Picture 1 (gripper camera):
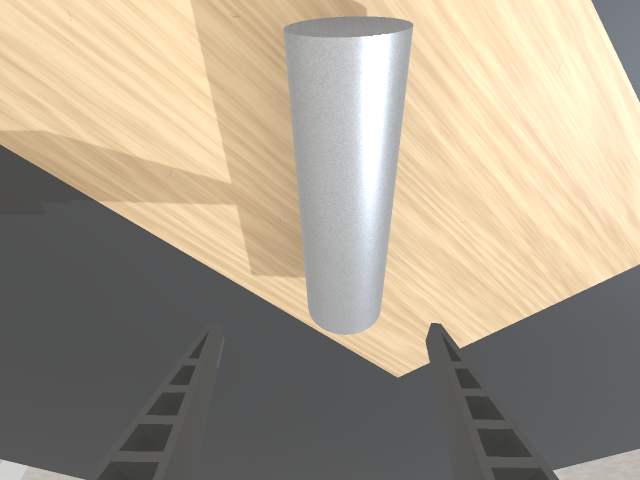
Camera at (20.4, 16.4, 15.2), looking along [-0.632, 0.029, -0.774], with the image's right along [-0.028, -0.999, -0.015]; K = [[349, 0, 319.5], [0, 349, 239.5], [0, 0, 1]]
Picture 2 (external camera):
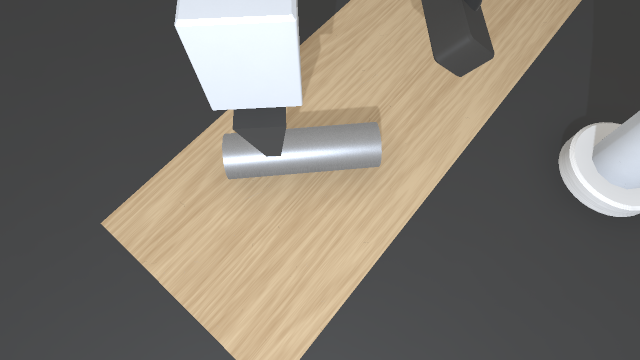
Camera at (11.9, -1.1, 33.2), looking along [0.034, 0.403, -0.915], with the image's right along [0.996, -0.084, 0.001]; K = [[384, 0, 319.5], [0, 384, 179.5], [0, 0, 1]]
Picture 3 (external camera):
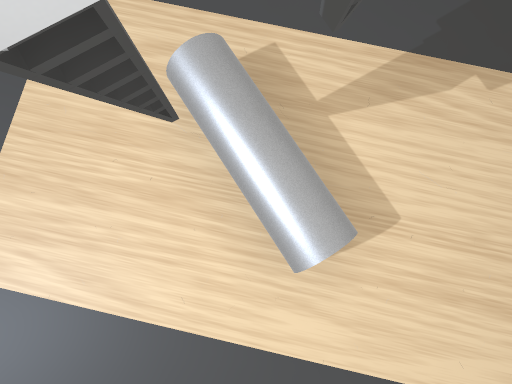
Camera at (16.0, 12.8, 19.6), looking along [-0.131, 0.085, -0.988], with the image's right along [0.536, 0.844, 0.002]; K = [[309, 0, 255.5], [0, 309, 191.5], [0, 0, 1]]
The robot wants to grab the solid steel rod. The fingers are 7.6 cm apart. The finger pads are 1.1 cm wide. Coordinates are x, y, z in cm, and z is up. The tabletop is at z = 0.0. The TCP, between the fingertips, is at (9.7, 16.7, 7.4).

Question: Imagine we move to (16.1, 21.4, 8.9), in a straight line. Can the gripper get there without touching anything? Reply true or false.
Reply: true

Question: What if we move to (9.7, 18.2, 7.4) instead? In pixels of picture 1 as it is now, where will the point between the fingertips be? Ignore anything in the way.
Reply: (284, 331)

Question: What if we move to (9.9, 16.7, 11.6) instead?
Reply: (323, 455)

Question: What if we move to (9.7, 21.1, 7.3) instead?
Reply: (206, 329)

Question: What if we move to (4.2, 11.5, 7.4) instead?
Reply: (438, 402)
